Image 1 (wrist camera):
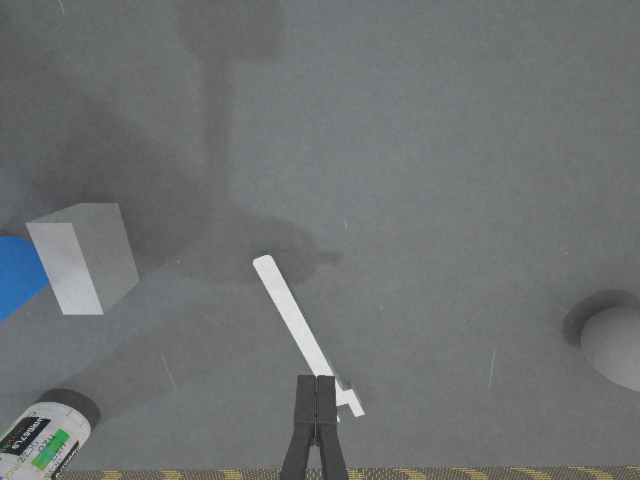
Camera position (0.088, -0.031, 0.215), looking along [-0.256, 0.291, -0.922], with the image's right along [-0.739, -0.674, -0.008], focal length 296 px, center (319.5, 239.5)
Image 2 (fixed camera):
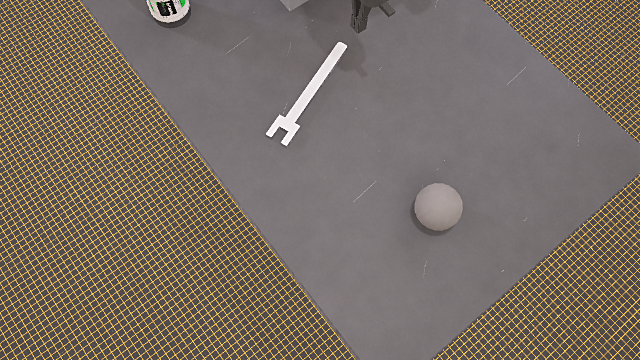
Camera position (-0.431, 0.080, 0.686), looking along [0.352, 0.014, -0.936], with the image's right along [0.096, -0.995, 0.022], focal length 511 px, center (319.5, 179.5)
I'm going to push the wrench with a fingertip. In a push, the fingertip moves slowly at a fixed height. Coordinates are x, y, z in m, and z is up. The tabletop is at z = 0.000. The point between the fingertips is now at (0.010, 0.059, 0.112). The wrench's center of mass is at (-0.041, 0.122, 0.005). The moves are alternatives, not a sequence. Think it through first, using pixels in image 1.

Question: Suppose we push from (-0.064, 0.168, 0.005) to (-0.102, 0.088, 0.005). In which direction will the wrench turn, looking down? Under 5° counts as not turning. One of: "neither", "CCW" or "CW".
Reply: Center of mass: (314, 352)
Path: (299, 391) to (386, 365)
Looking along the push, its line passes 0.040 m right of the center of mass.
Pushing on the right turns it counterclockwise.
Answer: CCW

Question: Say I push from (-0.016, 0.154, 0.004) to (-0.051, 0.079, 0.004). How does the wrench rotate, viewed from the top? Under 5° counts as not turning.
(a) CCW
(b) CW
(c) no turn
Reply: Center of mass: (314, 352)
Path: (270, 356) to (354, 330)
Looking along the push, its line passes 0.009 m left of the center of mass.
Pushing on the left turns it clockwise.
Answer: b

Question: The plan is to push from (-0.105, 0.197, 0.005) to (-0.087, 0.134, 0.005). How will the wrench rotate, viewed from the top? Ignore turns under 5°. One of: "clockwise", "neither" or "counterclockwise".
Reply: Center of mass: (314, 352)
Path: (311, 425) to (340, 384)
Looking along the push, its line passes 0.041 m right of the center of mass.
Pushing on the right turns it counterclockwise.
Answer: counterclockwise

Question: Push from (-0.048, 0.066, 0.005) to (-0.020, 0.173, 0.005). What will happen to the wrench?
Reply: Center of mass: (314, 352)
Path: (363, 319) to (260, 370)
Looking along the push, its line passes 0.008 m right of the center of mass.
Pushing on the right turns it counterclockwise.
Answer: It slides, and turns counterclockwise by about 45° (seen from above).

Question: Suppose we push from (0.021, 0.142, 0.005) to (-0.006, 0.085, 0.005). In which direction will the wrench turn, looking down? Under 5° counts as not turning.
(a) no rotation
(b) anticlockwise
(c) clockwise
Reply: Center of mass: (314, 352)
Path: (245, 328) to (312, 306)
Looking along the push, its line passes 0.047 m left of the center of mass.
Pushing on the left turns it clockwise.
Answer: c

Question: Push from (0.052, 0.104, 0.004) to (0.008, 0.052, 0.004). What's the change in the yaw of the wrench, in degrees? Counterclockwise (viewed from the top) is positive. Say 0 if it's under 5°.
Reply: Center of mass: (314, 352)
Path: (243, 280) to (326, 271)
Looking along the push, its line passes 0.082 m left of the center of mass.
Pushing on the left turns it clockwise.
Answer: -26
